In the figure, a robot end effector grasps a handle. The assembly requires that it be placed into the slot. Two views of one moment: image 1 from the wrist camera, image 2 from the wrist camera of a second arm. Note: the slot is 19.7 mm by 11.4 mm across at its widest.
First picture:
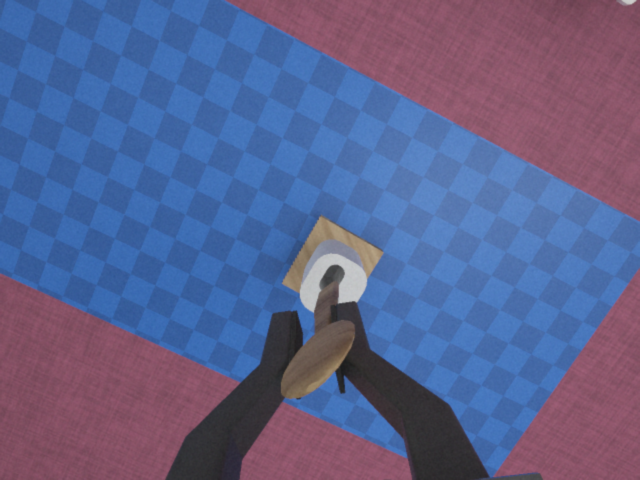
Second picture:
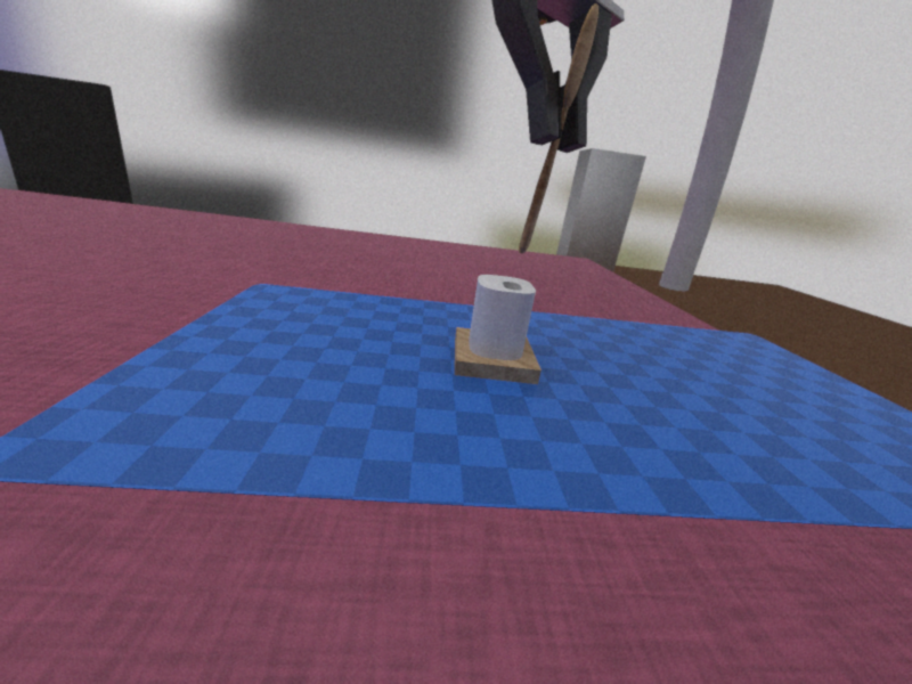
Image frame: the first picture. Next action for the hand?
Swing the handle's tail end 2° right and 7° to the far side, pivoting on its leading end. Roll it 22° counterclockwise, as seen from its tail end. Then slide it straight in.

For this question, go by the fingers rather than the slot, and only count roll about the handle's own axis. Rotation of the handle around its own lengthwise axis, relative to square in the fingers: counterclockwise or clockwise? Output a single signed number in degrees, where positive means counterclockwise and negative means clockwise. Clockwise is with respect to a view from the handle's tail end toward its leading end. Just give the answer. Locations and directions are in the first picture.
+29

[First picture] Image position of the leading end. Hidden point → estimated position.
(329, 288)

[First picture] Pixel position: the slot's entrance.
(331, 279)

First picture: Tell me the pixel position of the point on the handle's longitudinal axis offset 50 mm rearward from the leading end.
(325, 313)

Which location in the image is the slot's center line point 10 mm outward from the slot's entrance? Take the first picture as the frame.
(332, 284)

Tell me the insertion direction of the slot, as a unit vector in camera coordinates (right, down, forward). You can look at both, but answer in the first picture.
[0.02, -0.20, 0.98]

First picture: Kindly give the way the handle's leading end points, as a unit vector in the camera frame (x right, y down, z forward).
[0.06, -0.08, 0.99]

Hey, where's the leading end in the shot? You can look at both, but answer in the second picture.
(522, 252)

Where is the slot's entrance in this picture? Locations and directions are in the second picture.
(512, 285)

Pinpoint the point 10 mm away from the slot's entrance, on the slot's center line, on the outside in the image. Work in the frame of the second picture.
(515, 269)

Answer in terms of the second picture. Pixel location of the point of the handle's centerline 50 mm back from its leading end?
(549, 161)

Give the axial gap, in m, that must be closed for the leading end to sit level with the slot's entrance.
0.0209 m

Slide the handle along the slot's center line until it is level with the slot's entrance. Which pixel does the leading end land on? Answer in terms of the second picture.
(515, 286)

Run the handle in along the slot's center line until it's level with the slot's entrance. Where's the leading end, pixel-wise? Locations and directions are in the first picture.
(329, 277)
